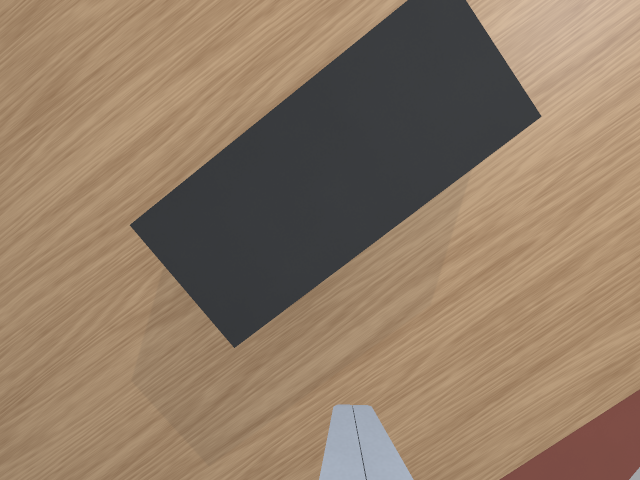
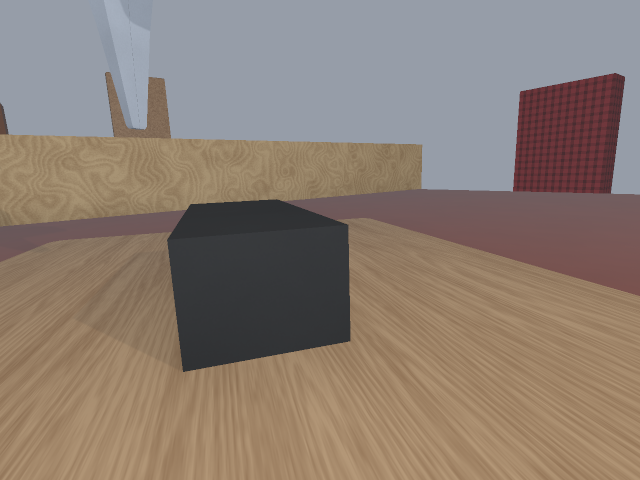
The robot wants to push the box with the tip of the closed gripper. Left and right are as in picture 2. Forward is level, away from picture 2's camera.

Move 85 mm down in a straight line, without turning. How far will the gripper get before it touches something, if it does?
All the way
